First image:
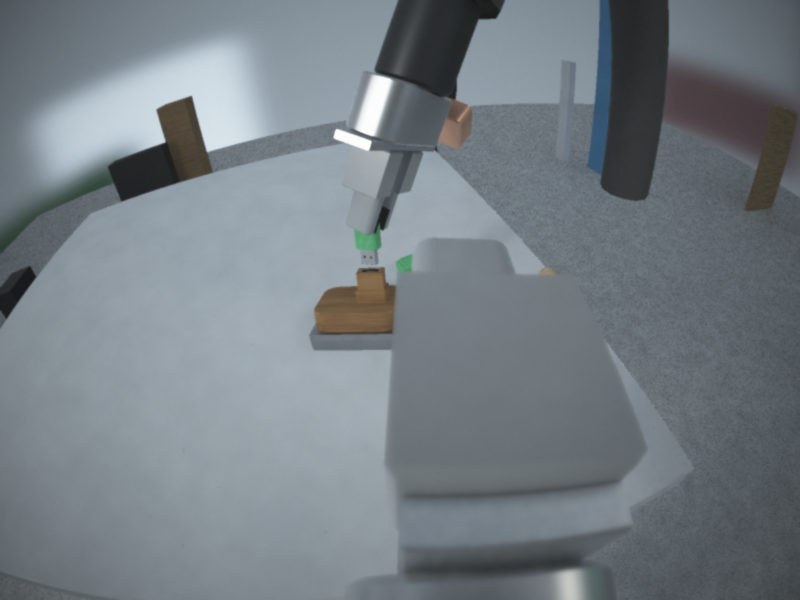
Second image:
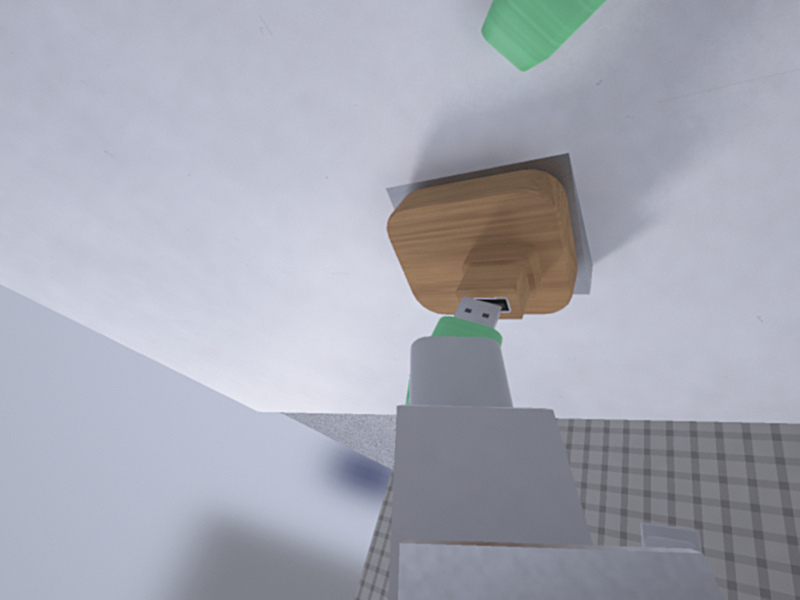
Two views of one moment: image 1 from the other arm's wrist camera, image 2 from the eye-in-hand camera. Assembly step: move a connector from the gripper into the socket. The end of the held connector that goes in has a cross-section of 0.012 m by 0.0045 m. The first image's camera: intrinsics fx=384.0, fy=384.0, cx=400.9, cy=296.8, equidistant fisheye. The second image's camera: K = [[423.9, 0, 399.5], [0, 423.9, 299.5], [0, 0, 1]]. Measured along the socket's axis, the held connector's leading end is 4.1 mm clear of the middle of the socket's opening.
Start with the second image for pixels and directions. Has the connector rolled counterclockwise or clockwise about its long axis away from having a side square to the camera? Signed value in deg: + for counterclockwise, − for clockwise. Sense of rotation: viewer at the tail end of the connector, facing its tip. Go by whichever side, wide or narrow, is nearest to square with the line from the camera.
10
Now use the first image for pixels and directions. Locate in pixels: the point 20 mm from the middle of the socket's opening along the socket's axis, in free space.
(367, 244)
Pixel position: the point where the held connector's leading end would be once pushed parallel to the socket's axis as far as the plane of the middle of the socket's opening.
(370, 268)
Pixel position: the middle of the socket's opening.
(370, 270)
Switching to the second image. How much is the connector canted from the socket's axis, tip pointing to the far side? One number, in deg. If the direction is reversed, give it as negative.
0
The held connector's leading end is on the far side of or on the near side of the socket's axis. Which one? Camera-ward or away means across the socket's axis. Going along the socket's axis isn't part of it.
Near side
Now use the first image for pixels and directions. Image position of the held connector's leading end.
(370, 263)
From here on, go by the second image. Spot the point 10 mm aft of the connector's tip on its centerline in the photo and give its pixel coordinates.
(471, 328)
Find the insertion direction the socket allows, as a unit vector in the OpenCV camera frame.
[0.40, -0.63, 0.66]
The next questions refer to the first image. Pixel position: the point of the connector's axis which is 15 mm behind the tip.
(368, 243)
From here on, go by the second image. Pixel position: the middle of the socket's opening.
(488, 305)
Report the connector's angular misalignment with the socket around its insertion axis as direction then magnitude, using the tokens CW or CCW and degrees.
CW 21
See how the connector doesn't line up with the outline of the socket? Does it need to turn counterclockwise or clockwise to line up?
counterclockwise
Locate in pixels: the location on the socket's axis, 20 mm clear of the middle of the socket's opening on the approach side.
(469, 350)
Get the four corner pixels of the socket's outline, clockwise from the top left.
(467, 299), (506, 298), (509, 311), (471, 311)
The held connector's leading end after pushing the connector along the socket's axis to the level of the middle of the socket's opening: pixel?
(484, 297)
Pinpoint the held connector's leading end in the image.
(481, 306)
